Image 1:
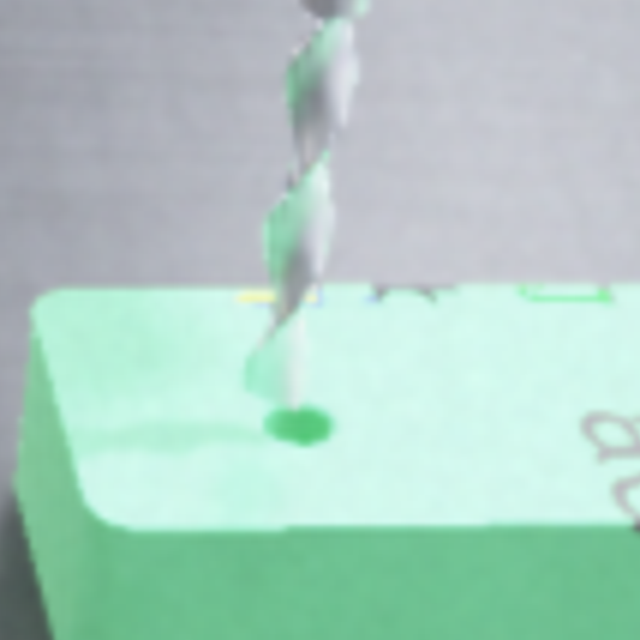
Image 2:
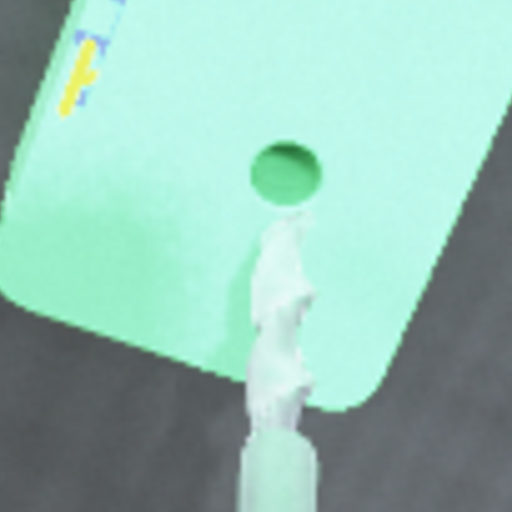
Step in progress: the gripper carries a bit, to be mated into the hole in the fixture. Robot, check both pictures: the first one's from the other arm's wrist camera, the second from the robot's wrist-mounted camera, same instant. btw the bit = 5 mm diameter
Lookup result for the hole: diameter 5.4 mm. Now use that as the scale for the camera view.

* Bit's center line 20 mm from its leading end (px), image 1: (307,159)
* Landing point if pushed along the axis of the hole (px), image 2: (287,211)
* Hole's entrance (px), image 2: (285,177)
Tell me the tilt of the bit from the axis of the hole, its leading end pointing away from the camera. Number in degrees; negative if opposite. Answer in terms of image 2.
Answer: 0
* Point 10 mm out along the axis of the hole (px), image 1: (315,309)
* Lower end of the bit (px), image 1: (272,393)
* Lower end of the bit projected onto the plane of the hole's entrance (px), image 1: (266,431)
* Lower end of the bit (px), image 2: (286,231)
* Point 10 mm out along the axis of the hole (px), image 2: (283,237)
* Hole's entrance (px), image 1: (298,422)
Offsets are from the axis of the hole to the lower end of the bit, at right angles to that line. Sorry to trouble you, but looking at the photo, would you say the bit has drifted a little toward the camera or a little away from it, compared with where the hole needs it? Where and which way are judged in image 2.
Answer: away
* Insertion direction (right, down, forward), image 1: [-0.07, 0.81, 0.58]
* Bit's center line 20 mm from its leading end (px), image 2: (282,364)
